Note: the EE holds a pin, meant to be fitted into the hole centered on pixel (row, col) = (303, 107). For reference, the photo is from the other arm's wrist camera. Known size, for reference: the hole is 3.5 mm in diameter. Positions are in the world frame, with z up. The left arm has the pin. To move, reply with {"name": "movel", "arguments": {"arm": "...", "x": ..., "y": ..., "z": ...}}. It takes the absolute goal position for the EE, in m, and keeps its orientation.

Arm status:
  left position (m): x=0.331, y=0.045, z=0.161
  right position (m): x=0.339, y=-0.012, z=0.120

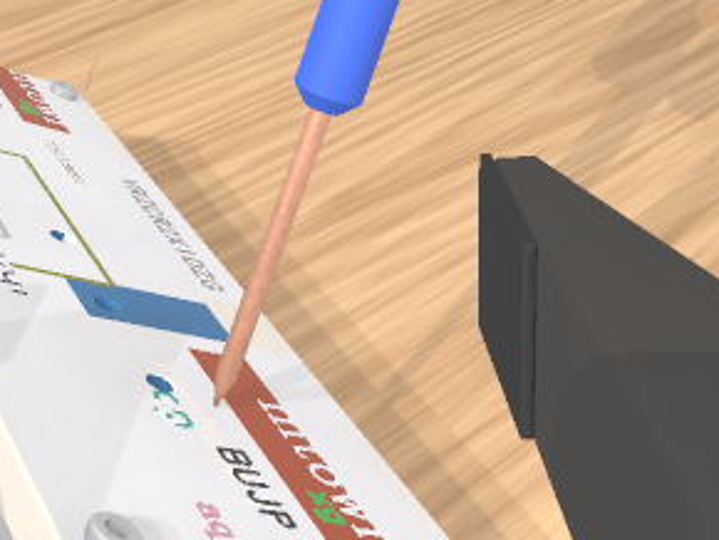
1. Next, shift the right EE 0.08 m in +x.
{"name": "movel", "arguments": {"arm": "right", "x": 0.419, "y": -0.012, "z": 0.120}}
